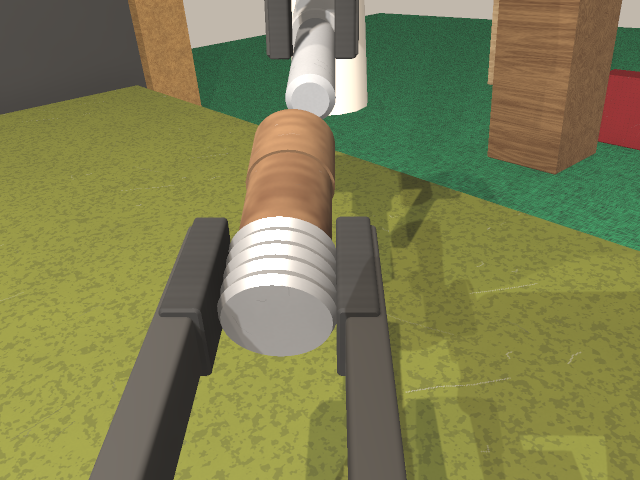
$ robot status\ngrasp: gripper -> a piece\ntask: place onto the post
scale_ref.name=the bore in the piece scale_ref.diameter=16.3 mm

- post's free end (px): (310, 101)
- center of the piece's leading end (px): (294, 144)
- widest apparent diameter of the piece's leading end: 81 px
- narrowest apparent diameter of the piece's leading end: 68 px
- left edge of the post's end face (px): (291, 98)
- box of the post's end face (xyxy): [291, 82, 329, 118]
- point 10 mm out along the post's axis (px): (309, 113)
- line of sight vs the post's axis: 22°
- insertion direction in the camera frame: [0.02, -0.59, 0.81]
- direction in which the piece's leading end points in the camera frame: [0.02, -0.68, 0.73]
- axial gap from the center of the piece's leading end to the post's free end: 30.7 mm
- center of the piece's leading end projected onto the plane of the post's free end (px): (300, 100)

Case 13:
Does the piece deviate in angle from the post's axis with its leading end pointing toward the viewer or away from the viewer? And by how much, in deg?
toward, 7°

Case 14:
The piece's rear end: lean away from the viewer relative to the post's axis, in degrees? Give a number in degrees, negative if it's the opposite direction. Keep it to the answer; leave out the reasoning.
7
